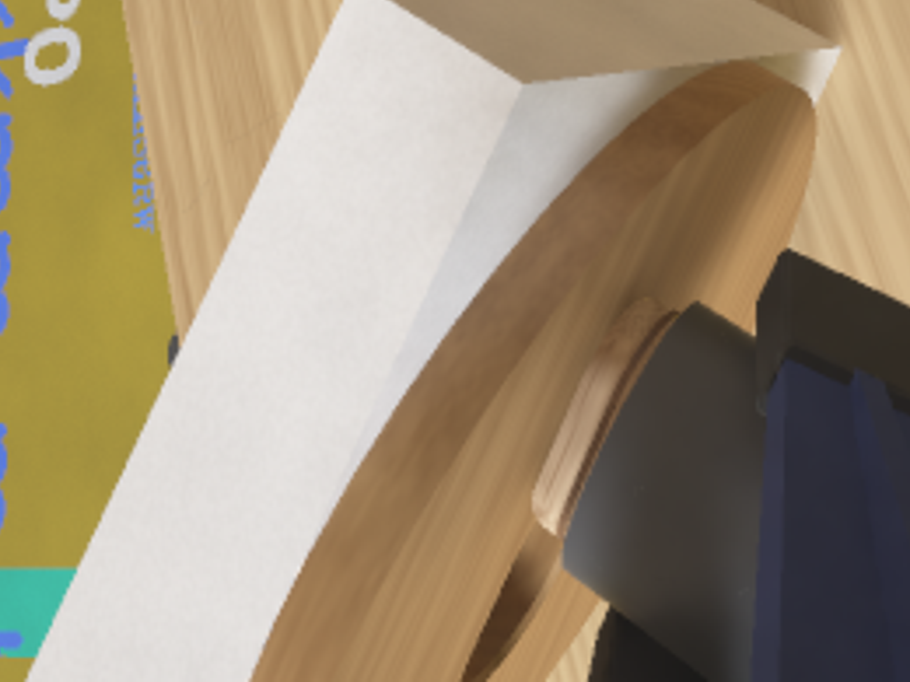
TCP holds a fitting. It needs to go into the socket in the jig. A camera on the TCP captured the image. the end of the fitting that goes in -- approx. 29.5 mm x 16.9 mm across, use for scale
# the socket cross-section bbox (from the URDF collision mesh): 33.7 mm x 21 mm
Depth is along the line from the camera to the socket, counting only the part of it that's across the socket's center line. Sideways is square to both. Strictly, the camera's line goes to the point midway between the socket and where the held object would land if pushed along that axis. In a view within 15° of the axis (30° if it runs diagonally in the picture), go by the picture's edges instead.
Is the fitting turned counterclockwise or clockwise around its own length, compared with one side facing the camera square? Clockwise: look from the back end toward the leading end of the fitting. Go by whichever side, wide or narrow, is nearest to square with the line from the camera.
counterclockwise
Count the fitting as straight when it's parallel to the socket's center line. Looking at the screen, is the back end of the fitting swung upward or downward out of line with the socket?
upward
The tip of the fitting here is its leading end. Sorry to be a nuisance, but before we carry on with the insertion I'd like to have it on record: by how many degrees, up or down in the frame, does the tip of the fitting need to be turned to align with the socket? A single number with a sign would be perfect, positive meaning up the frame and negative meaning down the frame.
+2°
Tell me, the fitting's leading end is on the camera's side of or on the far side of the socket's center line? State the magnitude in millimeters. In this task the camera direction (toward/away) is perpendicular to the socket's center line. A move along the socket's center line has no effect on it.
27.3 mm to the camera's side
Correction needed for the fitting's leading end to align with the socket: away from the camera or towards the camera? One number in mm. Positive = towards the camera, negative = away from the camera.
-27.3
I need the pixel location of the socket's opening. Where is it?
(539, 565)
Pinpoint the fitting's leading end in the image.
(592, 401)
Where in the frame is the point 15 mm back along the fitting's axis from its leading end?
(690, 469)
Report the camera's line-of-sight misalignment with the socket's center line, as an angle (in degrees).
77
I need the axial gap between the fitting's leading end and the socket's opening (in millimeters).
0.8
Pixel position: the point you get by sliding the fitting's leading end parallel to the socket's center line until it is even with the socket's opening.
(587, 397)
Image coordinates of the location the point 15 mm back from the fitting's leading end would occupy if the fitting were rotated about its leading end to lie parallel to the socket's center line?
(687, 473)
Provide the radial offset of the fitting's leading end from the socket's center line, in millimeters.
32.8
